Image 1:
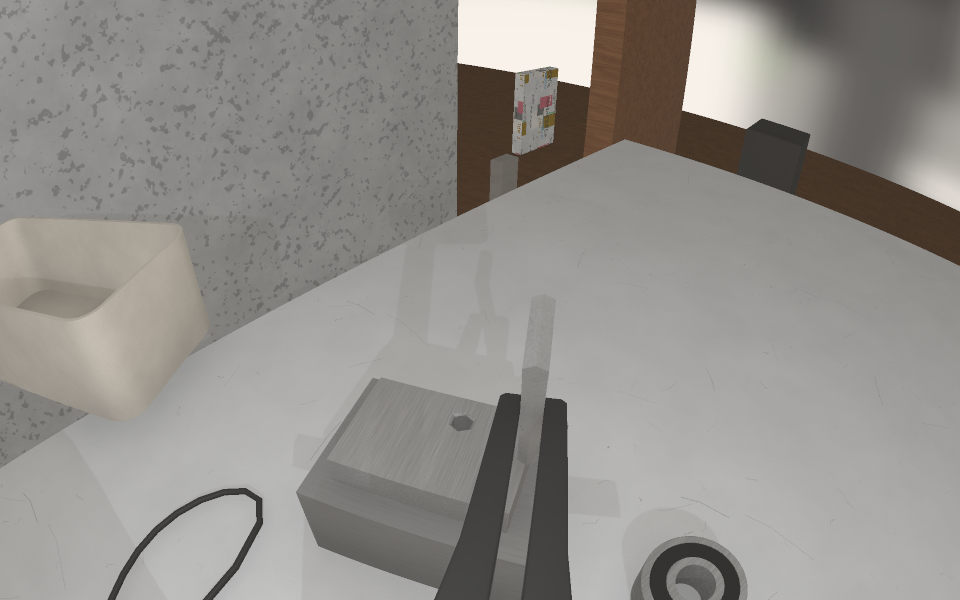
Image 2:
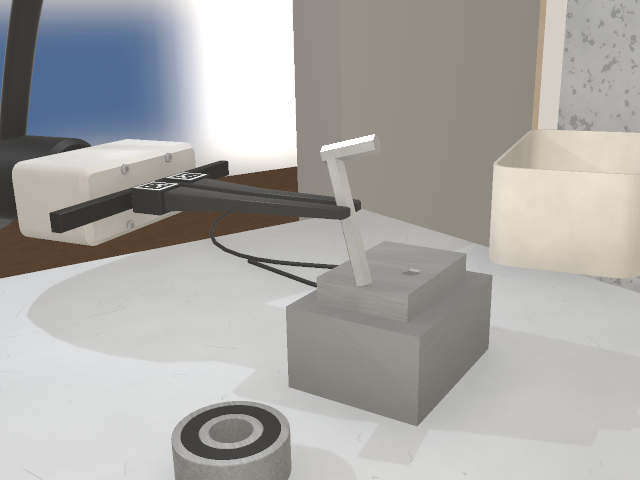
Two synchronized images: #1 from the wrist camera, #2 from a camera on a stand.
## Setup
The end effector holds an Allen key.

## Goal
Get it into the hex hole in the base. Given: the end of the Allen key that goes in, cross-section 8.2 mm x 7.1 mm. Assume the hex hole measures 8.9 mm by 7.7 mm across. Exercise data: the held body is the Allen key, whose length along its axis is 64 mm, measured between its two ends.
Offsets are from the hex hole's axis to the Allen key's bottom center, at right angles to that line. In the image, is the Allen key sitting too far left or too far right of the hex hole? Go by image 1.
Right
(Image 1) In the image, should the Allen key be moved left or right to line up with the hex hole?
Left
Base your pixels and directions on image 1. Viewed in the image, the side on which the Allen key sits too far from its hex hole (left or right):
Right
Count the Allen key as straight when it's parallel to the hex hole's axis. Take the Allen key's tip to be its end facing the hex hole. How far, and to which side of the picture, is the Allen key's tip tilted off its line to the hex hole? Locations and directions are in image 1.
2° to the right
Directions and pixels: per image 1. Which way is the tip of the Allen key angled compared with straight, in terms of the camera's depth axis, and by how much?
Away from the camera, 14°
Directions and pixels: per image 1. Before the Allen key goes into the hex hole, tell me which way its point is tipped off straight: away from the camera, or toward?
Away
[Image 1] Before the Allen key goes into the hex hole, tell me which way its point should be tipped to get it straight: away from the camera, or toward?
Toward
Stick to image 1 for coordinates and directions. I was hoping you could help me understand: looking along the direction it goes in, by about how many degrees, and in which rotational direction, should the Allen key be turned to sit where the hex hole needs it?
8° clockwise
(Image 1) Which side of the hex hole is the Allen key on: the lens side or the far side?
the lens side
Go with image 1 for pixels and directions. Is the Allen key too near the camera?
Yes
